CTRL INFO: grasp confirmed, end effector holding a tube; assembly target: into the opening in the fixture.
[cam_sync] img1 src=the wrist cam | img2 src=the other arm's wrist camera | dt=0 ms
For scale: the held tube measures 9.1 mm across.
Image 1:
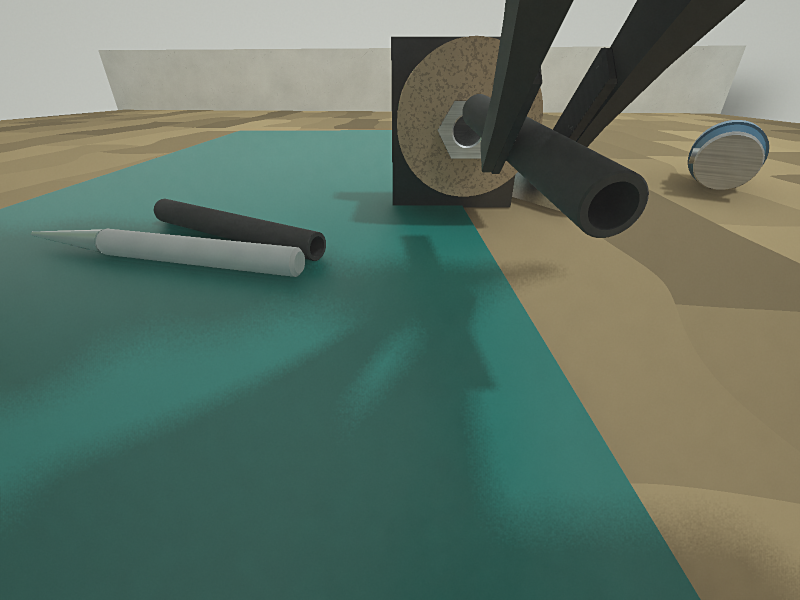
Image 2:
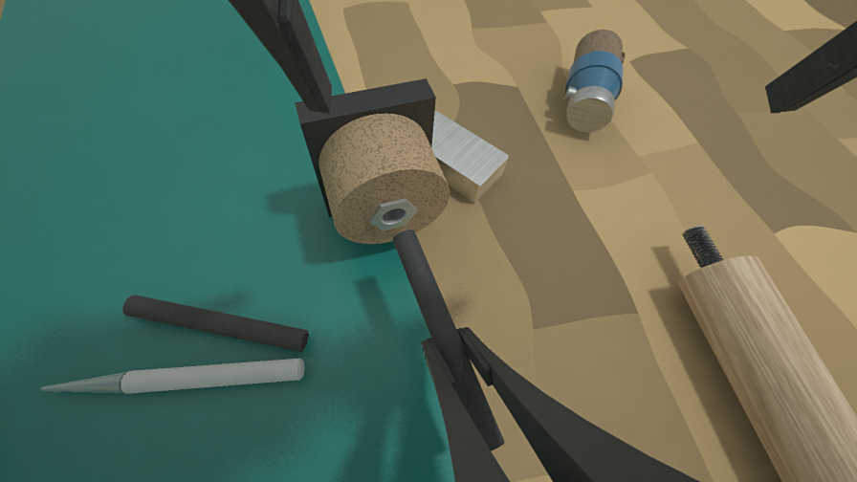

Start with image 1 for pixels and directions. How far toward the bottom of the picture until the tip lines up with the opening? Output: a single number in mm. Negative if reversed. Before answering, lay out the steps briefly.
Tip at (477,111), opening at (468,130)
Gap along the axis ≈ 13.8 mm
Pushed straight in, it lands at (470,108)
Its miss has a component of 22.4 px toward the top of the picture
Scale that way ≈ 3.35 px/mm
Offset = 22.4 / 3.35 = 6.7 mm
Answer: 6.7

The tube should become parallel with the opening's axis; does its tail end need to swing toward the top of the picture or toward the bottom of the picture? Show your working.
Tip at (477,111)
50 mm back along its center line: (538,154)
If it were straight, that would be at (527,129)
The difference has a component of 25.0 px toward the bottom of the picture
At about 5.96 px/mm, that's 25.0 / 5.96 = 4.2 mm
Its tail end leans asin(4.2 / 50) = 5° that way, so its tip points toward the top of the picture
Answer: up

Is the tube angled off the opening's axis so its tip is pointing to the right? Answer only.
no
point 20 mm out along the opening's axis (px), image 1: (479,138)
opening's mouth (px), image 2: (394,216)
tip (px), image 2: (403,236)
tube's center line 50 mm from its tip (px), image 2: (456,364)
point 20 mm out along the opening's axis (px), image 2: (408,258)
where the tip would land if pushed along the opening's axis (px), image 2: (393,207)

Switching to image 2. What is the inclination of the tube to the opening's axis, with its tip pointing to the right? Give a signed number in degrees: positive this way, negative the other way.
-3

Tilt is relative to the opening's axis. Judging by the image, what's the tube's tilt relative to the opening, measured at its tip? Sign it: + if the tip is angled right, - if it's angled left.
-3°
